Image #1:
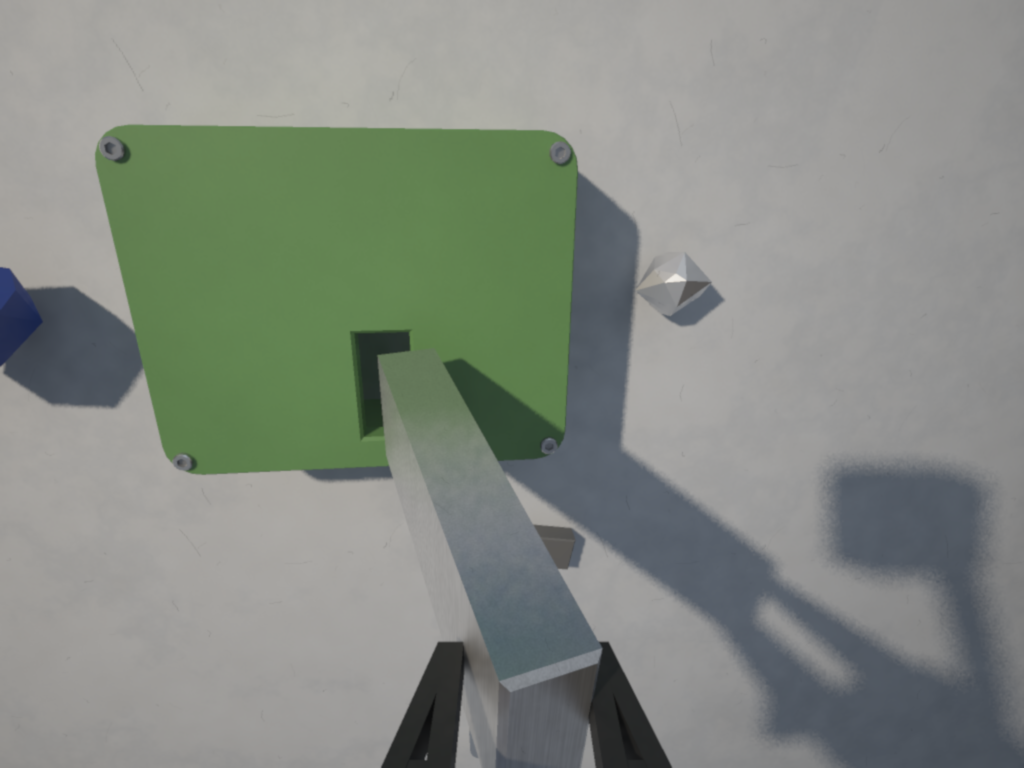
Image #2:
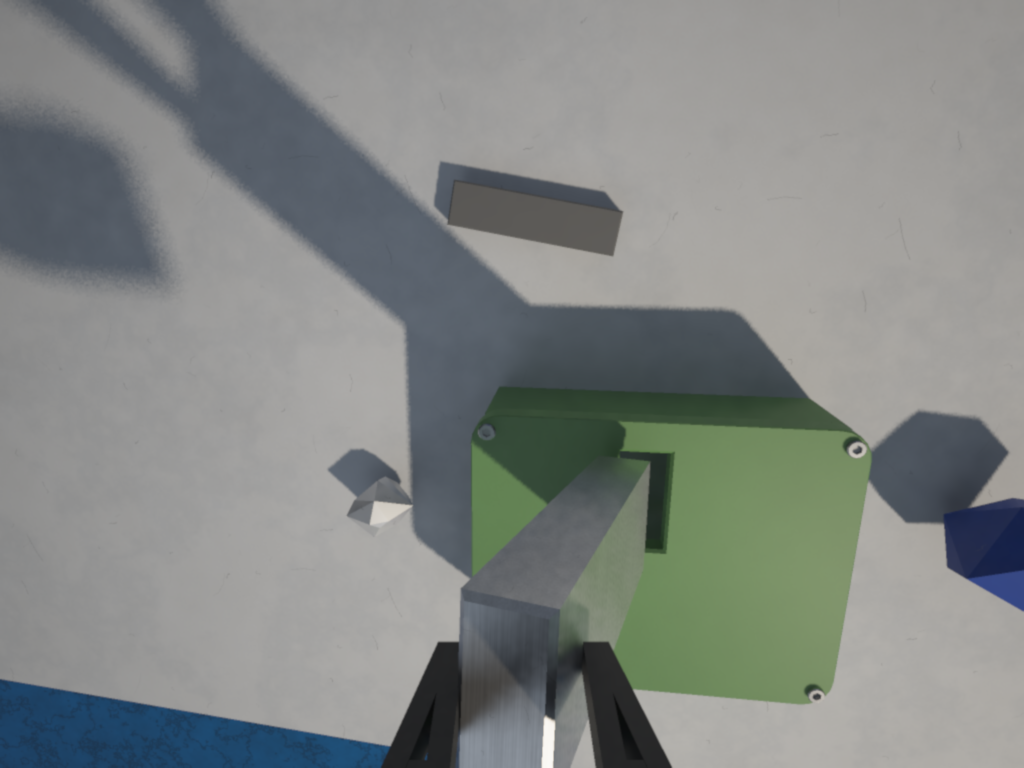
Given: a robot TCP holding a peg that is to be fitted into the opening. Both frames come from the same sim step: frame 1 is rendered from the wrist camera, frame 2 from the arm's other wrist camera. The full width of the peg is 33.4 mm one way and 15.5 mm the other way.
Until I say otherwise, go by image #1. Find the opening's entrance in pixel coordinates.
[385, 387]
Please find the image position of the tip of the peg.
[408, 401]
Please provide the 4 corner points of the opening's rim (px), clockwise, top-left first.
[353, 334], [409, 332], [415, 436], [363, 438]
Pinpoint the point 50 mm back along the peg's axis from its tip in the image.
[455, 516]
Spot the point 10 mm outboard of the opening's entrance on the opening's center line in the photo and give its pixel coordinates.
[382, 400]
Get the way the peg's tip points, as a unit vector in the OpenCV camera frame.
[-0.35, -0.48, 0.80]
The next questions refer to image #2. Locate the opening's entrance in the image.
[642, 502]
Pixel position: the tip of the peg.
[621, 510]
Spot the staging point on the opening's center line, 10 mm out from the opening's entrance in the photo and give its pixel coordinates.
[645, 516]
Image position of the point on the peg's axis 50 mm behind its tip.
[583, 574]
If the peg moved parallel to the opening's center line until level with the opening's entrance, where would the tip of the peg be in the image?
[619, 498]
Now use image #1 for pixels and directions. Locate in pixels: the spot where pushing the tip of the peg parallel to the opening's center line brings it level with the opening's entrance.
[410, 389]
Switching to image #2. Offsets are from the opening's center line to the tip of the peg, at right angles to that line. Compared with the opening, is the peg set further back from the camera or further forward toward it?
Further forward
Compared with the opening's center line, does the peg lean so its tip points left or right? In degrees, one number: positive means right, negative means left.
11.8
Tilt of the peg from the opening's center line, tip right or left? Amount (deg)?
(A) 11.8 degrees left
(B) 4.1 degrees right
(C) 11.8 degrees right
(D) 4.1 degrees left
C
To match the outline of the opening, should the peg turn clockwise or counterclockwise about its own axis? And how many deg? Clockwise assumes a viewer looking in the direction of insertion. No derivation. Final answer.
clockwise, 0.4 degrees
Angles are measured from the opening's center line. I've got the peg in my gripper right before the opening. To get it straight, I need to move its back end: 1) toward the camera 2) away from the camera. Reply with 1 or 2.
2
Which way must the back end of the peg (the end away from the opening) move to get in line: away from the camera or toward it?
Away from the camera
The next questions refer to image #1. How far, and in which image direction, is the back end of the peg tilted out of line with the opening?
15.5° to the right
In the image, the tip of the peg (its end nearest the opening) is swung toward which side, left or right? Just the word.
left
